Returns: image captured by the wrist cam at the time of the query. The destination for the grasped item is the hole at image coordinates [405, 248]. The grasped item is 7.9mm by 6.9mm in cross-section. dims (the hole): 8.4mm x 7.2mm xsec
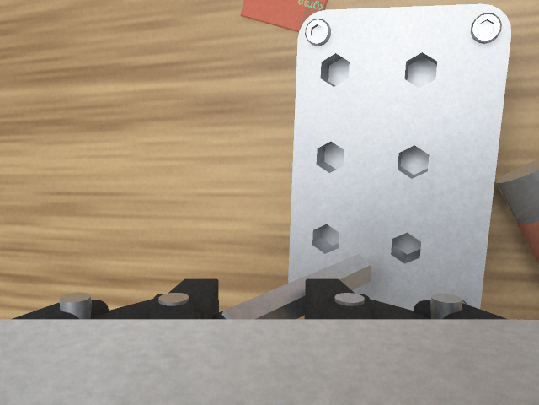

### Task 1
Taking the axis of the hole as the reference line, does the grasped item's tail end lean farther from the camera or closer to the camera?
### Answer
Farther
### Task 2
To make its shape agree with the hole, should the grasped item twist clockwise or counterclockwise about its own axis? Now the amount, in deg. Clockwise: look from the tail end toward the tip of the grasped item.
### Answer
Clockwise, 2 degrees
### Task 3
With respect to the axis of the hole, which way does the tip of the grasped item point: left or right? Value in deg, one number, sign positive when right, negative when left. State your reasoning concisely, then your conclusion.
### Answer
Tip at (359, 269)
30 mm back along its center line: (277, 307)
If it were straight, that would be at (333, 316)
The difference has a component of 56.8 px left
At about 5.38 px/mm, that's 56.8 / 5.38 = 10.6 mm
Its tail end leans asin(10.6 / 30) = 21° that way, so its tip points right
=> +21
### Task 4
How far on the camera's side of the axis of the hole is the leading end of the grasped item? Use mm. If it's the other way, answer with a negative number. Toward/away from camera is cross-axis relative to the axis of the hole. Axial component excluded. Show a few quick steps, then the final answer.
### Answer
Tip at (359, 269), hole at (405, 248)
Gap along the axis ≈ 13.7 mm
Pushed straight in, it lands at (367, 254)
Its miss has a component of 20.7 px farther from the camera
Scale that way ≈ 3.69 px/mm
Offset = 20.7 / 3.69 = 5.6 mm
=> -5.6
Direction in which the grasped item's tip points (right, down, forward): [0.66, -0.14, 0.73]
